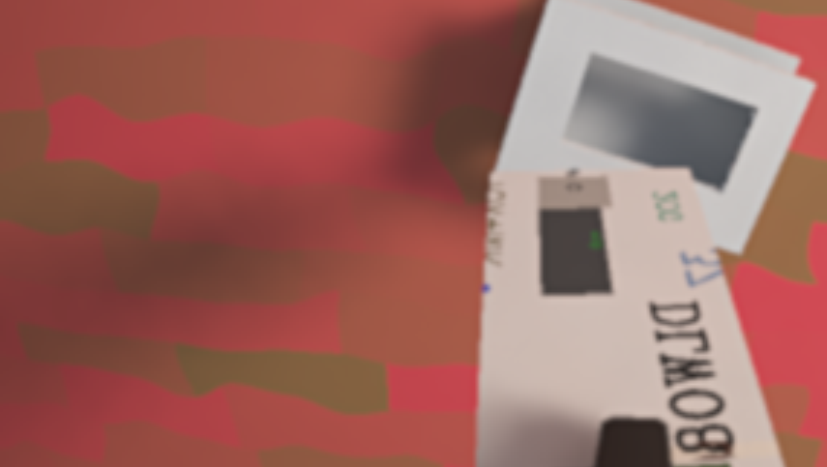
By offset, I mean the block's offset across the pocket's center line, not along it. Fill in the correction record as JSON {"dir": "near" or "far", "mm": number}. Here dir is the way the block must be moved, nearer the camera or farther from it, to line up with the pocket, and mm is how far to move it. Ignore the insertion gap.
{"dir": "near", "mm": 6.7}
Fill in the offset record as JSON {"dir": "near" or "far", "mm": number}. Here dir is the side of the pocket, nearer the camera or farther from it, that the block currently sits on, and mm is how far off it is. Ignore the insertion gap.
{"dir": "far", "mm": 6.7}
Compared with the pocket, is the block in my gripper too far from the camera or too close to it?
It's too far from the camera.
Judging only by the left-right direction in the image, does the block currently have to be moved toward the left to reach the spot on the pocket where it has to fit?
No
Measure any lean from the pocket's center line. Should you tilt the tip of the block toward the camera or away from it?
away
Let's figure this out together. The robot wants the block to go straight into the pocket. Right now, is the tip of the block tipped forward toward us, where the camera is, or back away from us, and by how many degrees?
Forward toward us, 5 degrees.
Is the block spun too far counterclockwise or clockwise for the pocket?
Counterclockwise
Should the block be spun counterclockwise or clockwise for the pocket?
Clockwise
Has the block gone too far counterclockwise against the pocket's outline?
Yes
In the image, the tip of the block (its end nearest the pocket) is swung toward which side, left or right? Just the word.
left
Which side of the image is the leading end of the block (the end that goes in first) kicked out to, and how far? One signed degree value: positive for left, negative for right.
5°
